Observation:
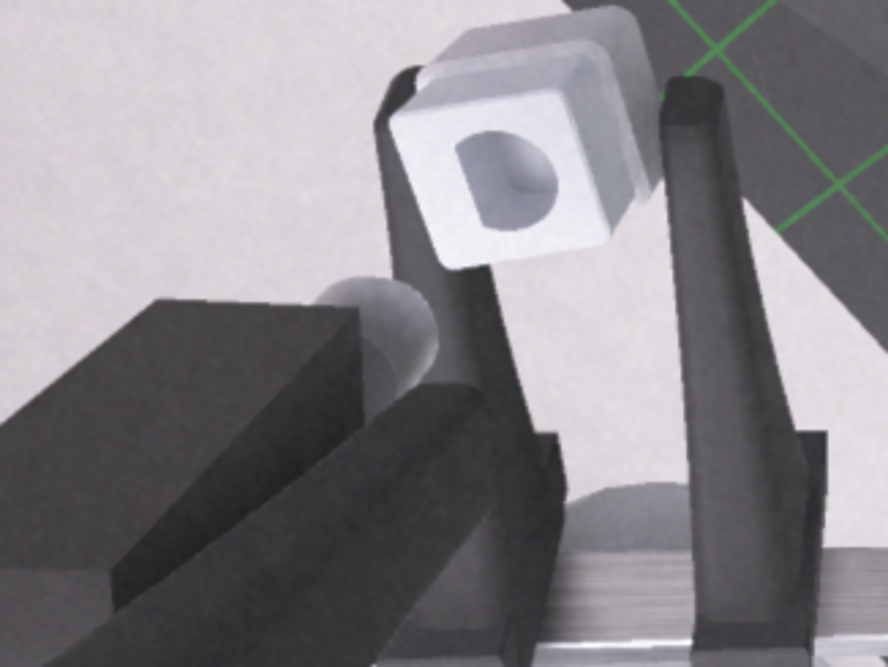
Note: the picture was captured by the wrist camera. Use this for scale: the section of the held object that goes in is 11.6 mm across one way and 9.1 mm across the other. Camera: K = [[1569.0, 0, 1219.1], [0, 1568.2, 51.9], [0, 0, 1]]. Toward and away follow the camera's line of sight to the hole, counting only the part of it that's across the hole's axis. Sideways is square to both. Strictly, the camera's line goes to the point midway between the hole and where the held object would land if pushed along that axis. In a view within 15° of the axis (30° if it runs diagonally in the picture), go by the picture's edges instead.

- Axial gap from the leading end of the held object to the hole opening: 28.7 mm
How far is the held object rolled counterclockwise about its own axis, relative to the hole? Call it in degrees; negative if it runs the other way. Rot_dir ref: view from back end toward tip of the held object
-14.8
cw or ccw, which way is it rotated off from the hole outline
cw
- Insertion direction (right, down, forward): [-0.07, -0.35, 0.93]
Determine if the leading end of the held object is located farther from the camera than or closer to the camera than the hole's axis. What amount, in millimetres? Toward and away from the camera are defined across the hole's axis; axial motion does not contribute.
1.0 mm farther
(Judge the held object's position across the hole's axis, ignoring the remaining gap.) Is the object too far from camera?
Yes
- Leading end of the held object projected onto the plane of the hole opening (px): [494, 186]
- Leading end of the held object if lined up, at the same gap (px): [390, 316]
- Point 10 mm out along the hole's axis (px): [466, 223]
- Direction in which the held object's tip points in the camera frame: [-0.12, -0.28, 0.95]
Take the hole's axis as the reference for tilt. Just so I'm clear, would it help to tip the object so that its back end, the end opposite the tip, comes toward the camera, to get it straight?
No
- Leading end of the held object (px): [382, 322]
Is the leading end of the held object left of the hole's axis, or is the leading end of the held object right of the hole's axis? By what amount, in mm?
0.2 mm left
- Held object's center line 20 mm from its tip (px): [284, 432]
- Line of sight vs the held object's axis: 32.3°
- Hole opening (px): [500, 181]
